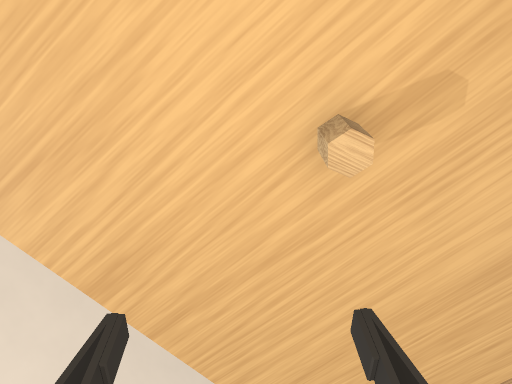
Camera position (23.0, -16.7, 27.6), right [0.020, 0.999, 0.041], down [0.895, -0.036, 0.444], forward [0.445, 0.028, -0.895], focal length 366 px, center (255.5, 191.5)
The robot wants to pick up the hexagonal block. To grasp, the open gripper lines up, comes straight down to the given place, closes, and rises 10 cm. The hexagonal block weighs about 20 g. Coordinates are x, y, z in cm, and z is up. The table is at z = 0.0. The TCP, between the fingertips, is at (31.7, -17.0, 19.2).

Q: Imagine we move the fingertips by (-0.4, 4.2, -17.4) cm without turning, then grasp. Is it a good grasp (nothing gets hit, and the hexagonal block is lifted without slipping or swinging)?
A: No.
